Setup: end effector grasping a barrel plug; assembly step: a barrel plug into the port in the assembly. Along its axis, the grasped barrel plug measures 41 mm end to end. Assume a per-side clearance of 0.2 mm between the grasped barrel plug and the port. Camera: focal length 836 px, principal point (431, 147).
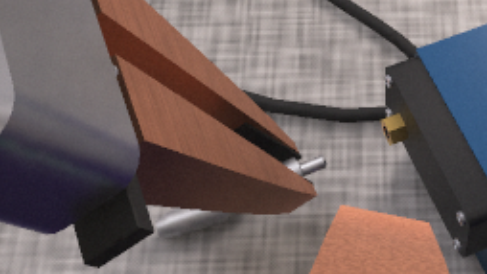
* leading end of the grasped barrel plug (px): (324, 160)
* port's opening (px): (386, 132)
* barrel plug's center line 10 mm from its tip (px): (301, 170)
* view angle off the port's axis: 79°
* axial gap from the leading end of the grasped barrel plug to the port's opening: 2.81 cm
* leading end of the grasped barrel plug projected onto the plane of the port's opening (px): (388, 136)
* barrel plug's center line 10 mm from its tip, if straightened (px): (301, 169)
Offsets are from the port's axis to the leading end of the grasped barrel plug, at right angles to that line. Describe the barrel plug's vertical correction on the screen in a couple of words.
Move it up
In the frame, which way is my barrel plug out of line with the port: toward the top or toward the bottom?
bottom
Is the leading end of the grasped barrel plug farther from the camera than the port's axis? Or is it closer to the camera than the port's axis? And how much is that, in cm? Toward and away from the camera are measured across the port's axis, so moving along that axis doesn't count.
Hard to tell from this view: probably between 0.70 cm closer and 1.10 cm farther. A closer look or another angle would help.
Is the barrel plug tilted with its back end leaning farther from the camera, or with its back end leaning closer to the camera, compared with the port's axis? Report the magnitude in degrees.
Hard to tell from this view: probably between 24° closer and 11° farther. A closer look or another angle would help.
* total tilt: 1°
